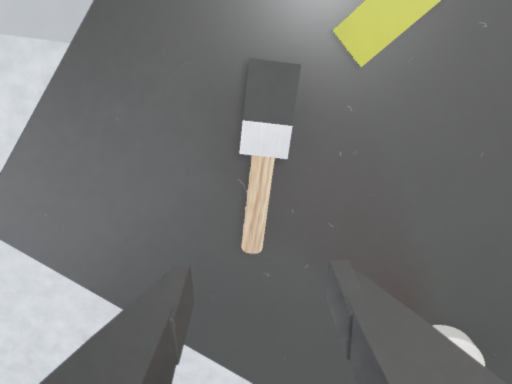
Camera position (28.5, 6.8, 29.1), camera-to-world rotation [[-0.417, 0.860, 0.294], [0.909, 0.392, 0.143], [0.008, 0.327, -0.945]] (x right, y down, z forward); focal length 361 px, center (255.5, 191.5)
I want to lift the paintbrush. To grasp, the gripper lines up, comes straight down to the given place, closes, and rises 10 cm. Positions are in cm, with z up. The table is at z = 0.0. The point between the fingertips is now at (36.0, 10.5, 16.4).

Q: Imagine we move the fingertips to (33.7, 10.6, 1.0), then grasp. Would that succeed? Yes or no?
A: Yes

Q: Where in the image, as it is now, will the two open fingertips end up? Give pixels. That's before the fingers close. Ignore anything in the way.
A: (234, 151) and (304, 149)

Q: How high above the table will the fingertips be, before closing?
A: 1.0 cm
